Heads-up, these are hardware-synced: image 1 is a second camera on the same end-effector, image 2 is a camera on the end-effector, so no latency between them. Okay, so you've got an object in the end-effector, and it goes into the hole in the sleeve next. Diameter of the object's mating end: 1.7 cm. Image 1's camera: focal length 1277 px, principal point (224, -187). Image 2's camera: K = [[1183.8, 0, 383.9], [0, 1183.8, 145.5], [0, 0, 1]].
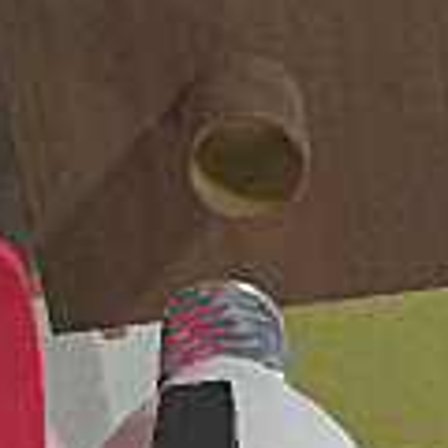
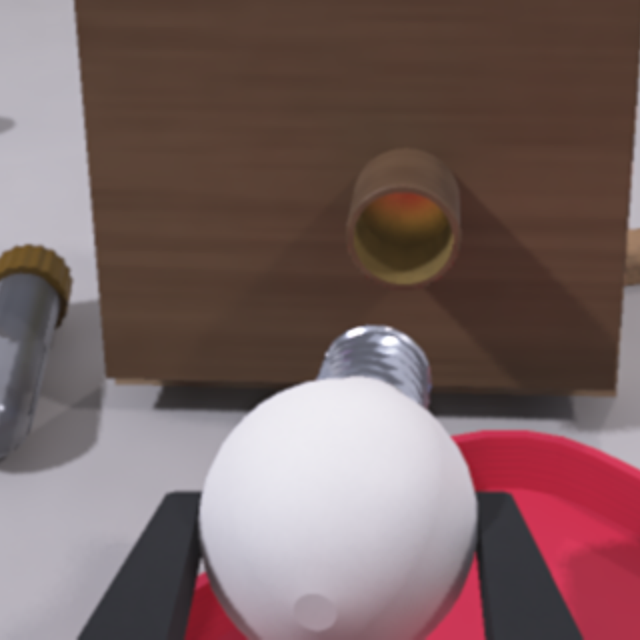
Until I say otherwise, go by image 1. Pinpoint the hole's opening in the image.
(246, 169)

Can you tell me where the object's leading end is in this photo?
(222, 332)

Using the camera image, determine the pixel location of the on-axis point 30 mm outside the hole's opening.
(252, 286)

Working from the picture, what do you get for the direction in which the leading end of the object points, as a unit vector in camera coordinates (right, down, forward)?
[-0.02, -0.22, 0.98]

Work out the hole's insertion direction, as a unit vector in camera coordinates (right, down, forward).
[-0.01, -0.29, 0.96]

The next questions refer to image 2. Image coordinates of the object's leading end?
(377, 373)

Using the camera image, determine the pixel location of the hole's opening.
(403, 238)

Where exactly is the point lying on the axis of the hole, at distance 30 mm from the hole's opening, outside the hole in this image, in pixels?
(396, 313)

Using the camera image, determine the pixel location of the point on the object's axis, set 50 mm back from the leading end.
(321, 587)

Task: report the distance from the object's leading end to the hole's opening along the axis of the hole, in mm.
42 mm

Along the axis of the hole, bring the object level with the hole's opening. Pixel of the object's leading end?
(389, 259)

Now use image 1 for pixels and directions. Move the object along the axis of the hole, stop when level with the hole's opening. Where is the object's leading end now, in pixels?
(220, 159)

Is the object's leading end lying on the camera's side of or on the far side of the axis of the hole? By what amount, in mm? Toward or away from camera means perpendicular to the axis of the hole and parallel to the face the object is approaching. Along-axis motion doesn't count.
camera's side, 2 mm

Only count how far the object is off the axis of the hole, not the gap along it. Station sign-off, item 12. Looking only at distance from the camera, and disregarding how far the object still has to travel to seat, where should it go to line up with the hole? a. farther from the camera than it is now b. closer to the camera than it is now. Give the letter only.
a

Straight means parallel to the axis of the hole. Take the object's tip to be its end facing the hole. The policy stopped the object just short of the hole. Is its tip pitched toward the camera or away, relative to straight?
Its tip is pitched away from the camera.
